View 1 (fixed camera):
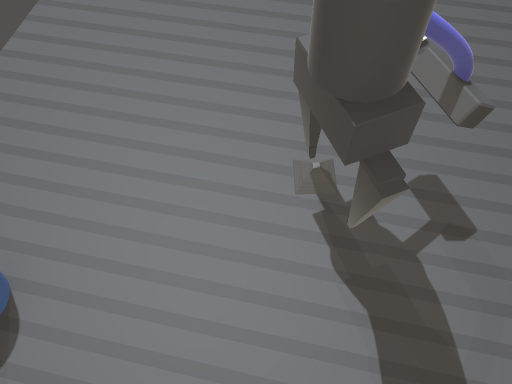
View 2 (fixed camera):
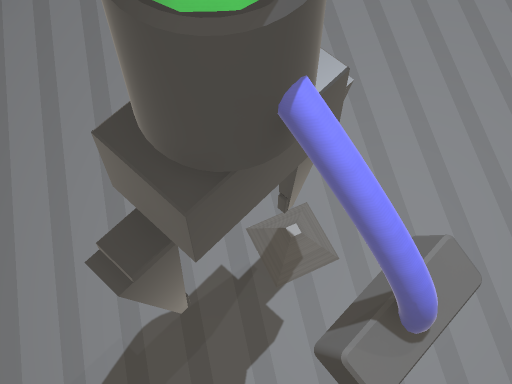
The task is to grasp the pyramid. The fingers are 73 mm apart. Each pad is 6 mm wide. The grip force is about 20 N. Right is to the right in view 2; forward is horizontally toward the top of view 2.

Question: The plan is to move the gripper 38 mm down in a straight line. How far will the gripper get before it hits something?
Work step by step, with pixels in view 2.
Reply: Path of the gripper's tip: (235, 254) to (237, 278)
Height above the table: 41 mm to 3 mm
After 22 mm, a finger hits the pyramid at (284, 227).
Answer: About 22 mm
